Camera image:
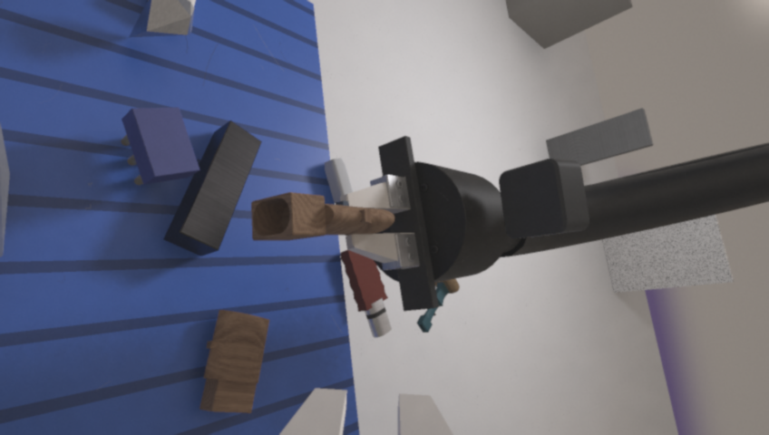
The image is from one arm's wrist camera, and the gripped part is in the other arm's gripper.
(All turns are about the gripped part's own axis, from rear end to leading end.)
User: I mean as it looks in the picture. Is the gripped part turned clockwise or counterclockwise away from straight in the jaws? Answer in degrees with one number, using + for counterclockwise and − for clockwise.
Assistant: -5
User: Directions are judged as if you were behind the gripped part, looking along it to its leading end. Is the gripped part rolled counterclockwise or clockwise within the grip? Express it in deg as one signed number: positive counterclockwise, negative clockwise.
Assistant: 5
